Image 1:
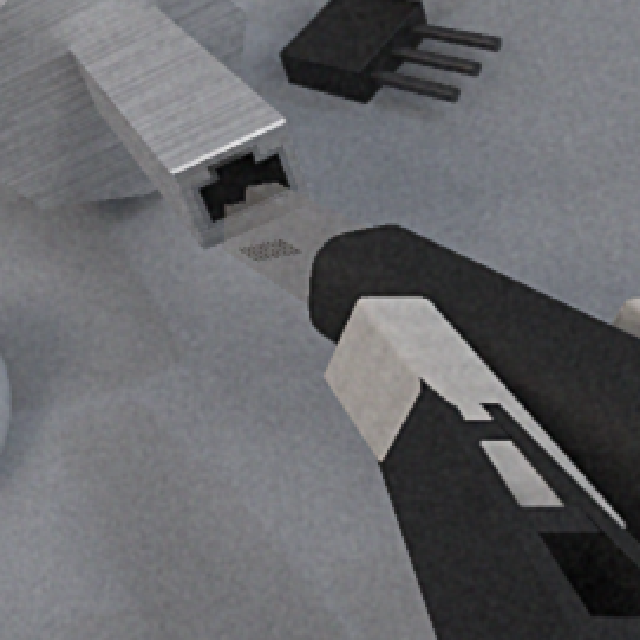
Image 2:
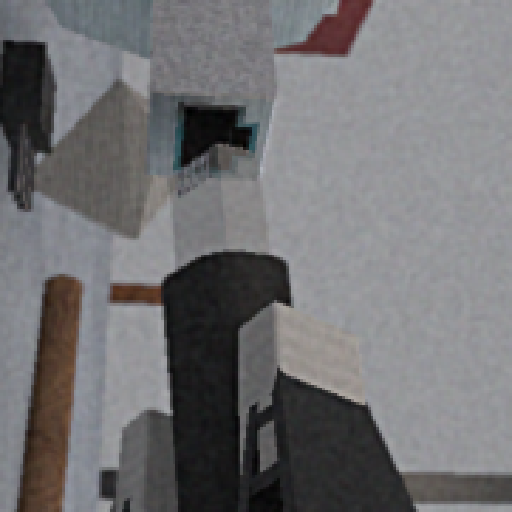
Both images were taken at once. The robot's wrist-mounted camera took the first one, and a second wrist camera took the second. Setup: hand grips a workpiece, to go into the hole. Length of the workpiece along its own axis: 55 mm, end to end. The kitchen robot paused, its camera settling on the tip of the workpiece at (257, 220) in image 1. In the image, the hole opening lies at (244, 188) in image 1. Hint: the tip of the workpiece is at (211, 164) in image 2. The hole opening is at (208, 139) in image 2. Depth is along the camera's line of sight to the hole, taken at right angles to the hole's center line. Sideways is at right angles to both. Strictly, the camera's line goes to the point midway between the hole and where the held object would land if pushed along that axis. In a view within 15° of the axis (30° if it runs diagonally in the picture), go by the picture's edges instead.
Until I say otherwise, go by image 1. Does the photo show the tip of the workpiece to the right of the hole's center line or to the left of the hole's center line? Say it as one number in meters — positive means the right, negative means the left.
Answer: -0.0017
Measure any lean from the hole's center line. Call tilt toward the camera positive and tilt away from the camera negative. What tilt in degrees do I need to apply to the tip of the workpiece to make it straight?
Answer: +2°
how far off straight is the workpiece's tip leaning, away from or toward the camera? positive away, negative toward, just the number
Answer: +2°
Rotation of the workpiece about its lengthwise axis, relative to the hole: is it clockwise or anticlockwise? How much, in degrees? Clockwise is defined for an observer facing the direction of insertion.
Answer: Clockwise, 29°
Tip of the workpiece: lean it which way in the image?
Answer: Right
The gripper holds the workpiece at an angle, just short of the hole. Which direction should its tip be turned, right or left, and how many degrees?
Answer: Right, 17 degrees
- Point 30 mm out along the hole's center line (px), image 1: (404, 360)
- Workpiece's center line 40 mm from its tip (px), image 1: (617, 425)
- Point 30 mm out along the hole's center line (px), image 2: (210, 325)
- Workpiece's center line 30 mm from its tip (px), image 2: (235, 387)
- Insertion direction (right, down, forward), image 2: [-0.03, -0.78, 0.63]
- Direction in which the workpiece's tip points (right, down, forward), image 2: [-0.11, -0.92, 0.38]
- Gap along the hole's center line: 0.0062 m
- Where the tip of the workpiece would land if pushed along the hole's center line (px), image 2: (211, 130)
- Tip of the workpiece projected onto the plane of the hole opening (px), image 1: (232, 192)
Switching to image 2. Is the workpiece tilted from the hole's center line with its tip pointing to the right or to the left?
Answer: Left
